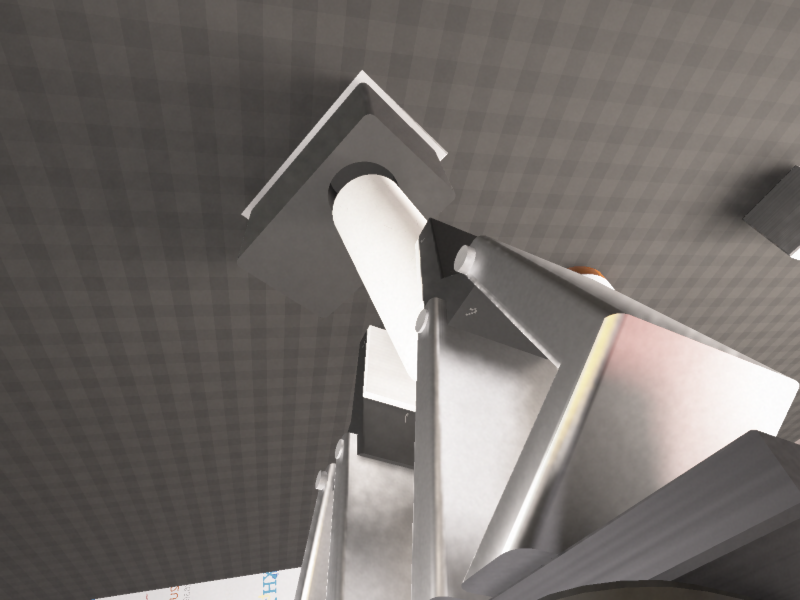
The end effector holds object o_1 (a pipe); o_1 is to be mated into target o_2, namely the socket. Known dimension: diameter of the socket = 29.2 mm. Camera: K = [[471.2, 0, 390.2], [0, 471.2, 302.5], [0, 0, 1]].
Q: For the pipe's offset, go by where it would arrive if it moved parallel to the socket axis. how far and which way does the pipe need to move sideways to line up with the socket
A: 1 mm left
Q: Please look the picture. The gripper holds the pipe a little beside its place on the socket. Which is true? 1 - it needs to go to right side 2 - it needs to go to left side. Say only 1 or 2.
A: 2
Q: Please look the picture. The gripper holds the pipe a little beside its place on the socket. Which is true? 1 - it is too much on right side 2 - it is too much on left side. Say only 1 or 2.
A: 1
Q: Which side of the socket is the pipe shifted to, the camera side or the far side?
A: The far side, 1 mm.
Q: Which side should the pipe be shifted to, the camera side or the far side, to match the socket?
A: The camera side, 1 mm.
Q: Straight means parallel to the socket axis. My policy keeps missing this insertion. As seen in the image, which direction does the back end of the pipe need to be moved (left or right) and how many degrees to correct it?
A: Left, 12 degrees
